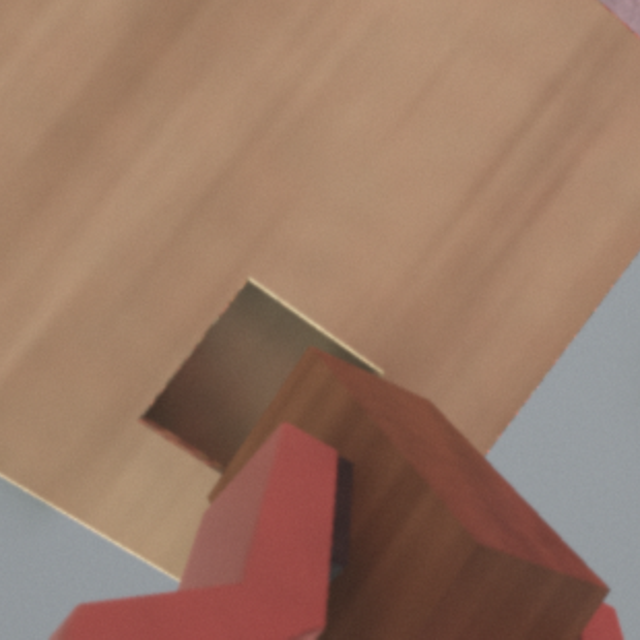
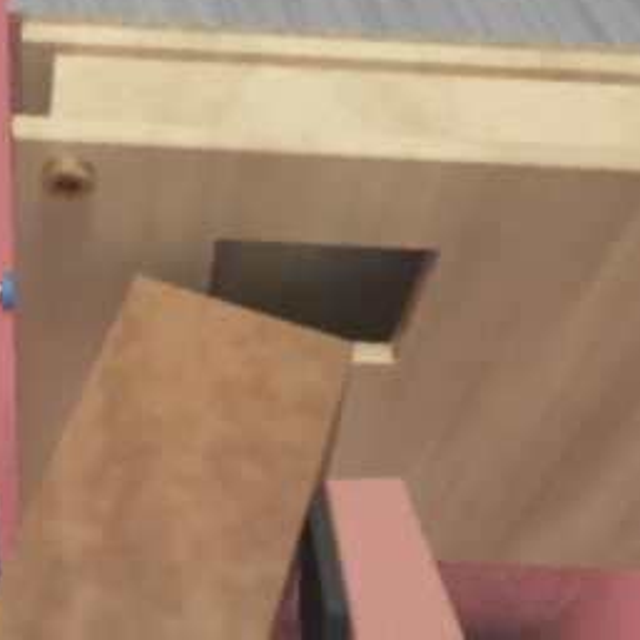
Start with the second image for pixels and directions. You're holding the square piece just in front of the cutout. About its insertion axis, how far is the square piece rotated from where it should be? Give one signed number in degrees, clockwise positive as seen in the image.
-4.7°

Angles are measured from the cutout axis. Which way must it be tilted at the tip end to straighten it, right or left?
left

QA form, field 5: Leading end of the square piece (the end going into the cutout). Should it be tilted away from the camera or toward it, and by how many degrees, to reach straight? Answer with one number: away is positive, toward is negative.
-4.0°

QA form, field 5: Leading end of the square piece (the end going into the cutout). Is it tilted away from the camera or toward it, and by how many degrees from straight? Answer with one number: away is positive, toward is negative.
4.0°

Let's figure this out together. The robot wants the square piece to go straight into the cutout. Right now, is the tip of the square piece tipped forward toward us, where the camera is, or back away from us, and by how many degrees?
Back away from us, 4.0 degrees.

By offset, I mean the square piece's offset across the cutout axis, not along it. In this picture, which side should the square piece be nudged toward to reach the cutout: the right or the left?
It should be nudged toward the right.
